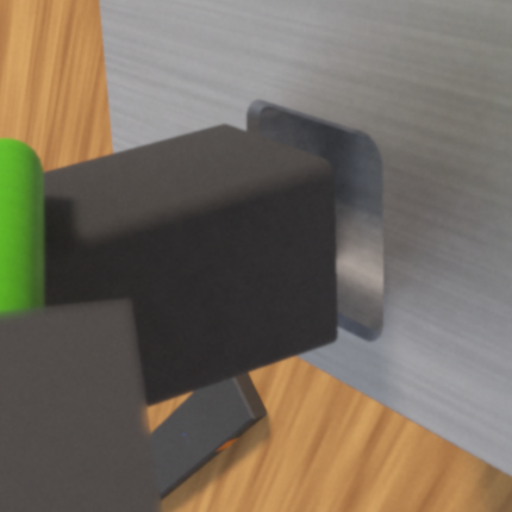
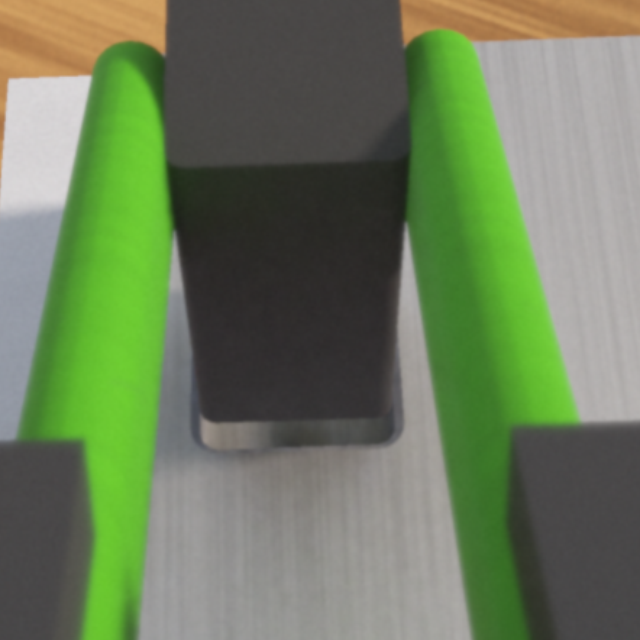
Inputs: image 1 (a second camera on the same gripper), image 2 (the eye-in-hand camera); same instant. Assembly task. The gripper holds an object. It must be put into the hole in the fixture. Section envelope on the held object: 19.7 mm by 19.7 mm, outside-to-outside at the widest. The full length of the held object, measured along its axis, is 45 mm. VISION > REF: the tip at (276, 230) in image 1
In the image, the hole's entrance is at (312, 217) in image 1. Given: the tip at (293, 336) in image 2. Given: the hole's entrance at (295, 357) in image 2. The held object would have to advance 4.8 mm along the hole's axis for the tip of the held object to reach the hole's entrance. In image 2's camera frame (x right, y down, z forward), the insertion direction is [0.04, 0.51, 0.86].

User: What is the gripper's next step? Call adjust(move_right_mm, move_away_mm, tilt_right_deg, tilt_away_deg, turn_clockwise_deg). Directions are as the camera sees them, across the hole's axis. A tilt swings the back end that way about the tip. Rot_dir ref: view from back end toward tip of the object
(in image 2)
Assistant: adjust(0.1, 0.2, 0, 0, 0)
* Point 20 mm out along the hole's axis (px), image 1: (149, 267)
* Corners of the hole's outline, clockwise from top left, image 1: (250, 104), (375, 145), (377, 338), (258, 278)
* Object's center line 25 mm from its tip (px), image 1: (64, 295)
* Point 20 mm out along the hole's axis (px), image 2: (291, 257)
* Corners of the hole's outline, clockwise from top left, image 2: (199, 279), (385, 272), (396, 440), (199, 446)
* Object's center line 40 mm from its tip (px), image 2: (286, 102)
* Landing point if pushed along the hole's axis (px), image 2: (294, 358)
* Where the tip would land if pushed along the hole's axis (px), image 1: (313, 219)
